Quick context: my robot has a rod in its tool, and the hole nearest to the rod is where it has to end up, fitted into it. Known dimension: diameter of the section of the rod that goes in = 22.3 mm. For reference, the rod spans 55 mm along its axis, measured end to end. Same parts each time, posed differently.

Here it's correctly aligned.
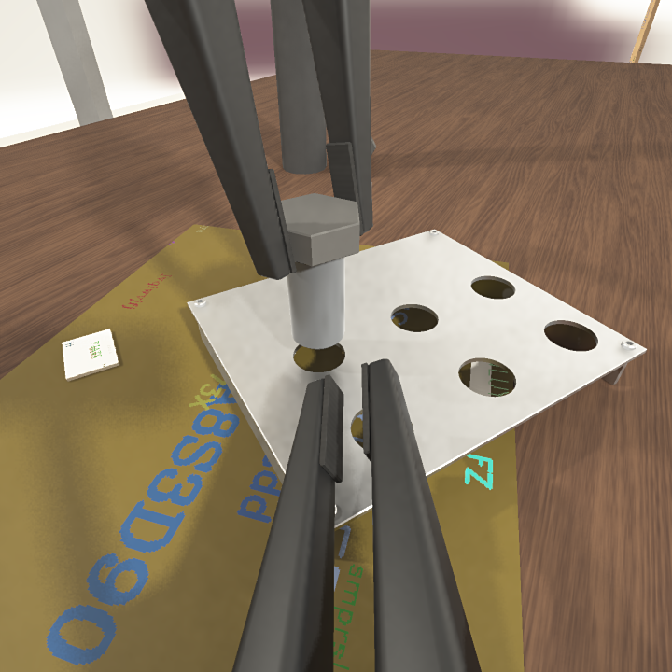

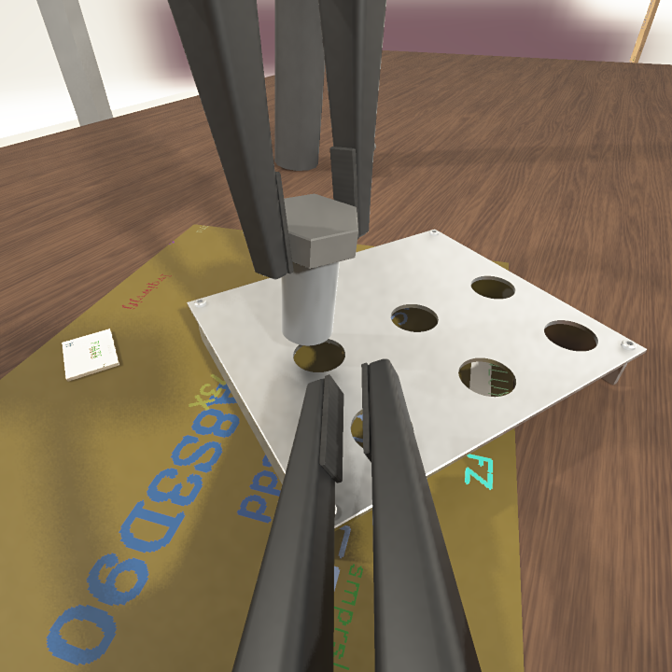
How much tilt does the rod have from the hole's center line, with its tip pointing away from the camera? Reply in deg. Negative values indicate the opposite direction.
3

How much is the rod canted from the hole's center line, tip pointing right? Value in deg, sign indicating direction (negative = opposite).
-5

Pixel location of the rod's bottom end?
[306, 331]

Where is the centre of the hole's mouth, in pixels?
[319, 354]

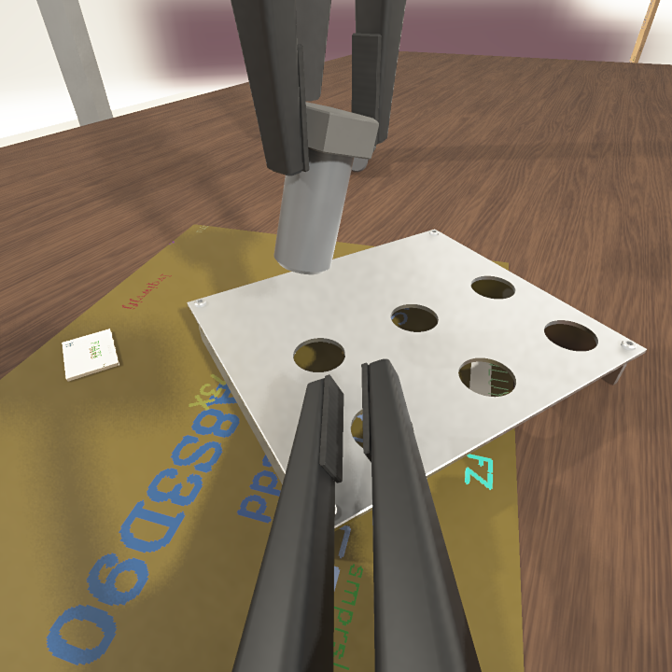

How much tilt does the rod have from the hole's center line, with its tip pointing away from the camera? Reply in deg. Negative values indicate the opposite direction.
-8

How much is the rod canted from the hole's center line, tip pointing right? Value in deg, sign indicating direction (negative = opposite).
-13

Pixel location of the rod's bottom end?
[301, 264]

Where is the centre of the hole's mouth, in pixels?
[319, 354]

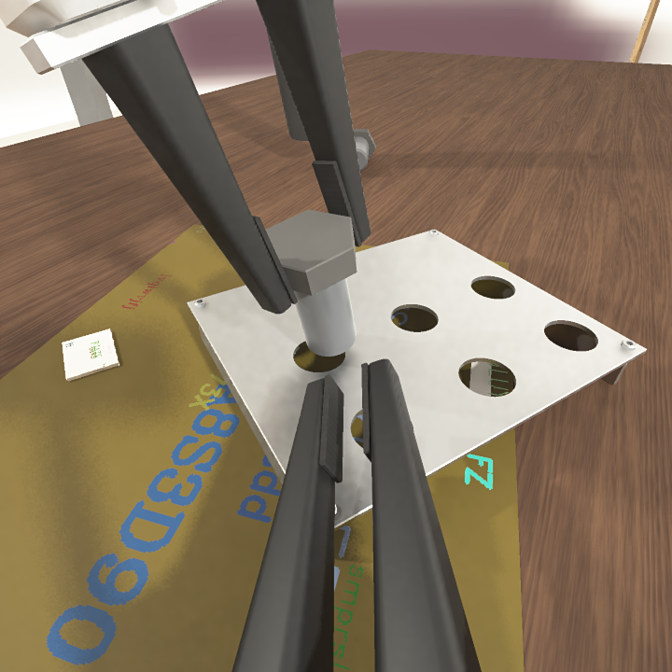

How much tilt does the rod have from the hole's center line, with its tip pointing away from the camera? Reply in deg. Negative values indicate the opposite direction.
9

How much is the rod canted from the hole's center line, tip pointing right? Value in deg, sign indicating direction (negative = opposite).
9

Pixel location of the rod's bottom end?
[331, 339]

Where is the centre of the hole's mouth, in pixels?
[319, 354]

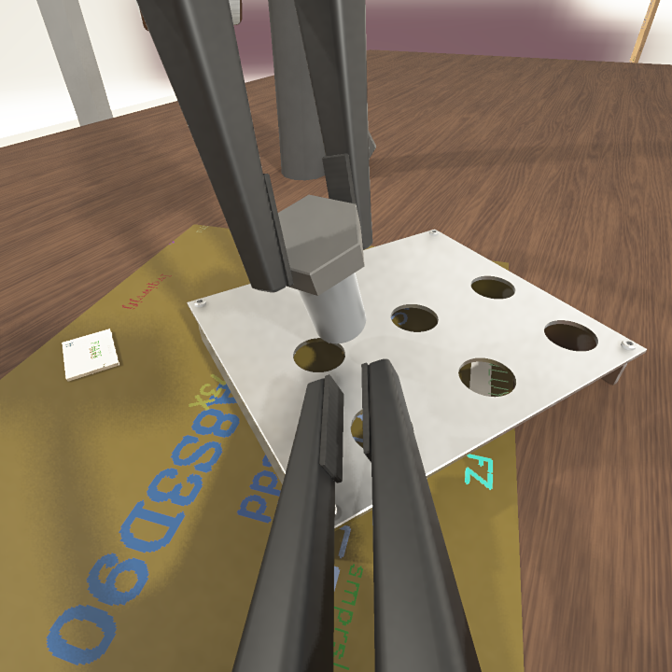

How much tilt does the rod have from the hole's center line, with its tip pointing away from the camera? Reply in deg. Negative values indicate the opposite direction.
19

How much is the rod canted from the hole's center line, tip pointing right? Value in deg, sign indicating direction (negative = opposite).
11

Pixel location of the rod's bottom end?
[341, 323]

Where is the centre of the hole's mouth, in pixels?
[319, 354]
